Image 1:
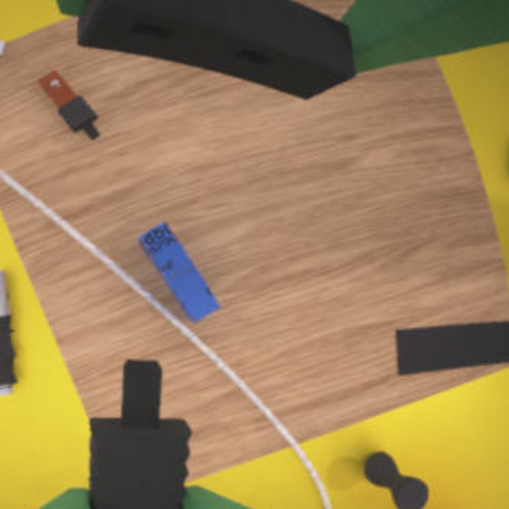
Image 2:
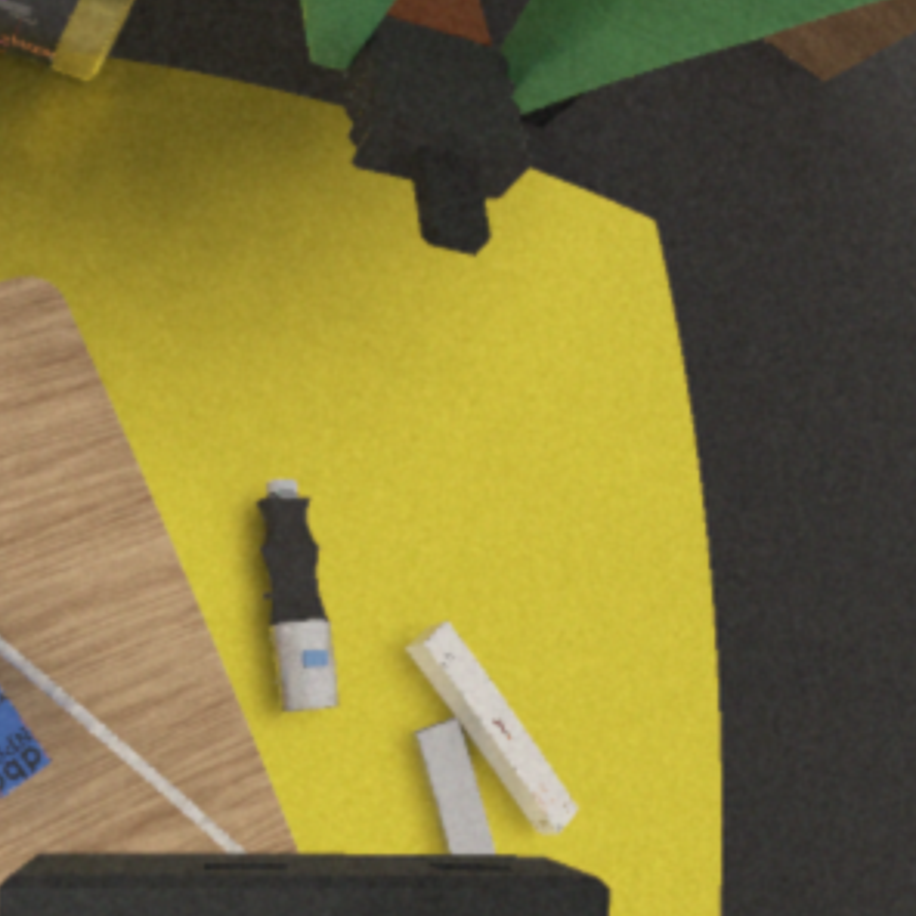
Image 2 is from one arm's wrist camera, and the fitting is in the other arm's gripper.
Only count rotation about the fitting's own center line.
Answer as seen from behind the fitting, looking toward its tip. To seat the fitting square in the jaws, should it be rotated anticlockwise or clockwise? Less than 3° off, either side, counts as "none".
none

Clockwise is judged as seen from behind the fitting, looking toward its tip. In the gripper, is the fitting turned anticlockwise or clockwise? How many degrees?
0.0°
